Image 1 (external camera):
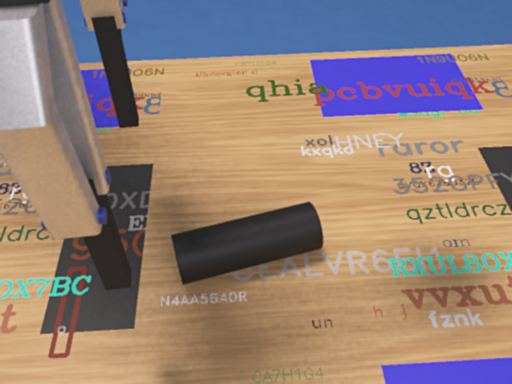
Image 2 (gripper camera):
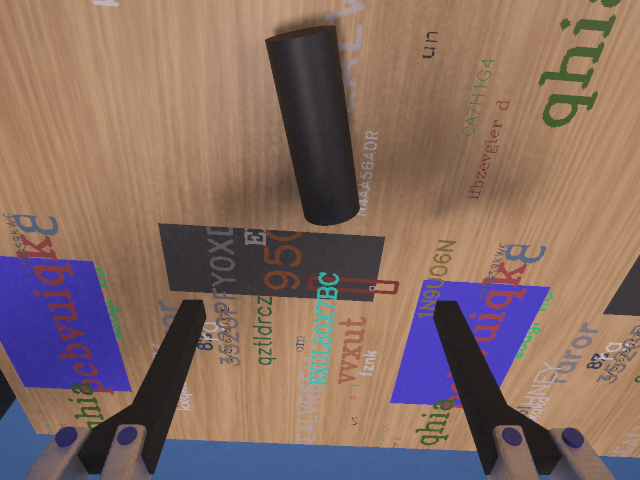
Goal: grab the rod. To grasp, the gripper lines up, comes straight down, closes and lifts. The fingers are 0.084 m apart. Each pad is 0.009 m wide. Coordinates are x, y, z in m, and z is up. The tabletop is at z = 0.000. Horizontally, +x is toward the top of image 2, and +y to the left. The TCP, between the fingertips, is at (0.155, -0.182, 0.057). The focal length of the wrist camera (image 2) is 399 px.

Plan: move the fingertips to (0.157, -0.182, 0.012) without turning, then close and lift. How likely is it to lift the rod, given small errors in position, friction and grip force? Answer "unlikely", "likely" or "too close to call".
unlikely

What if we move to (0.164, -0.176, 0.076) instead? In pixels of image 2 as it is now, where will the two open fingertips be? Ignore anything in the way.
(167, 330) and (434, 331)

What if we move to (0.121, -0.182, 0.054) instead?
(220, 363) and (419, 364)

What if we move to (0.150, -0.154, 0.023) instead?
(163, 264) and (353, 264)
